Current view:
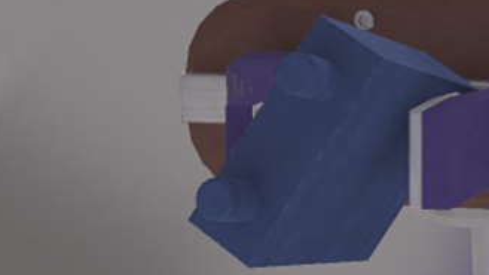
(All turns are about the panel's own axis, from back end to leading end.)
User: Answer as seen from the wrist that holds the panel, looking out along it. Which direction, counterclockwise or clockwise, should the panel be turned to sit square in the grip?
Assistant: clockwise
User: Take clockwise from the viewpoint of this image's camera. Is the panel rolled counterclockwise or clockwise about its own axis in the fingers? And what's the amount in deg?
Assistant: clockwise, 31.7 deg
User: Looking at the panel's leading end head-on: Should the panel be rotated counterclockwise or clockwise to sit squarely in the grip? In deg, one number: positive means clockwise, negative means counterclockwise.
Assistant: -31.7
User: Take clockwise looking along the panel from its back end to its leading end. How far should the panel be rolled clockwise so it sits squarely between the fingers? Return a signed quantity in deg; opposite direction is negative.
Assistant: 31.7
